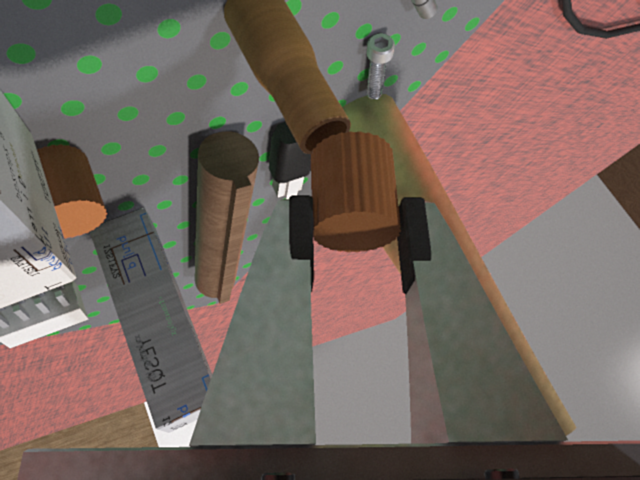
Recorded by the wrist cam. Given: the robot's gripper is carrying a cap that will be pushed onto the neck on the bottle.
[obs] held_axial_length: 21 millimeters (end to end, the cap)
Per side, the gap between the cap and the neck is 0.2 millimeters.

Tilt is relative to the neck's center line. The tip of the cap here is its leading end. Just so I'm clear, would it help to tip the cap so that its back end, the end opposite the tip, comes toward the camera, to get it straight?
No

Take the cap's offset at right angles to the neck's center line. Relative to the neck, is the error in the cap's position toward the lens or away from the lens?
Away from the lens

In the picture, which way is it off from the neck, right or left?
right

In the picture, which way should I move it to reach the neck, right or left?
left

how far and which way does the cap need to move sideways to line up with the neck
2.9 mm left

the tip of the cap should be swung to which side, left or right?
left

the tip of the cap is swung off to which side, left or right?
right
